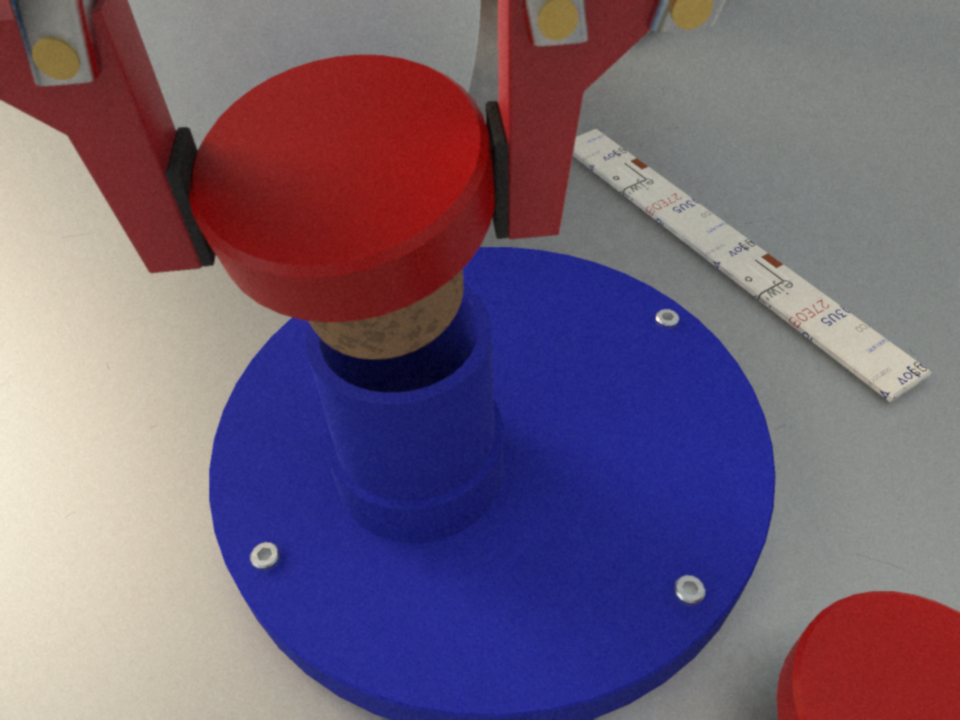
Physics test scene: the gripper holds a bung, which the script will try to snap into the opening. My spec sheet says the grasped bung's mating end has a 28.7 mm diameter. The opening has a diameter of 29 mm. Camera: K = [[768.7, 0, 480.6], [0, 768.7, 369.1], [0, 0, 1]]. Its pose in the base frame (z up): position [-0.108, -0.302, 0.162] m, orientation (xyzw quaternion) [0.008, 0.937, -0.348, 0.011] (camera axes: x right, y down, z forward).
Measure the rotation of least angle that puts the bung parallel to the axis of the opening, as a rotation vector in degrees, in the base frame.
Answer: [10, -4, 0]

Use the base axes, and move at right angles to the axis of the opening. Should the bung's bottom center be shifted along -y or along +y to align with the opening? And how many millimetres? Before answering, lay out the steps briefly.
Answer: Move right ≈ 1.3 mm, along [-0.98, -0.18, 0.00]
Move farther from the camera ≈ 3.8 mm, along [0.18, -0.98, 0.00]
y: 1.3 × -0.18 + 3.8 × -0.98 = -4.0 mm
Answer: 4.0 mm -y

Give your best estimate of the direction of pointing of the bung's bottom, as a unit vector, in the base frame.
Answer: [-0.08, -0.17, -0.98]

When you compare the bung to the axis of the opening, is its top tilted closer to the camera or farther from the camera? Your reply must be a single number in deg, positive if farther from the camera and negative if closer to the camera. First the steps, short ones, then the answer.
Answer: Bottom at [384, 291]
30 mm back along its center line: [337, 156]
If it were straight, that would be at [357, 130]
The difference has a component of 19.7 px closer to the camera
At about 4.16 px/mm, that's 19.7 / 4.16 = 4.7 mm
Its top leans asin(4.7 / 30) = 9° that way, so its bottom points farther from the camera
Answer: -9

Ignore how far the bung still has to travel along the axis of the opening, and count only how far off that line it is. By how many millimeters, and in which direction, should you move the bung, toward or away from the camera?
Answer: 3.8 mm away from the camera

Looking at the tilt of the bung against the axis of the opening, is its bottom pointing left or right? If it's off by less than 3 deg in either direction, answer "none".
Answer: right

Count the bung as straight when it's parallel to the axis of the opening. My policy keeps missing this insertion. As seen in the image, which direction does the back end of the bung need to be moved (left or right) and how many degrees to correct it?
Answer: Right, 6 degrees
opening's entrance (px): [399, 331]
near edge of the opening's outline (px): [409, 391]
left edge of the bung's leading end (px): [306, 307]
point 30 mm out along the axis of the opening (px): [378, 195]
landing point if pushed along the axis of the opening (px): [394, 347]
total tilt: 11 deg
